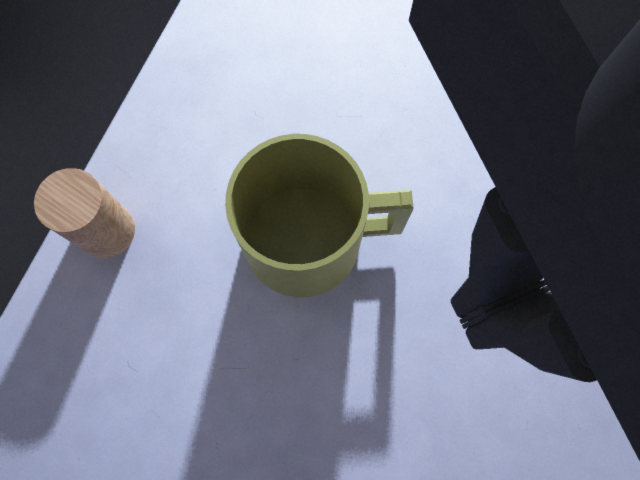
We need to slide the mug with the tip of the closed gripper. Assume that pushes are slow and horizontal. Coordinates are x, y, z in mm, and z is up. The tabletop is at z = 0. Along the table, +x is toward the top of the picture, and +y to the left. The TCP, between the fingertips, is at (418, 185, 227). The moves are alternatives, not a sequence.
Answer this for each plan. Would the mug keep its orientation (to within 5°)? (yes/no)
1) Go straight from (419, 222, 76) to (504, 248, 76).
yes
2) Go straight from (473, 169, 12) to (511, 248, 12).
no
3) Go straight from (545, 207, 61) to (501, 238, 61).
no
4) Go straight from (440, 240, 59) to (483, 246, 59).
yes
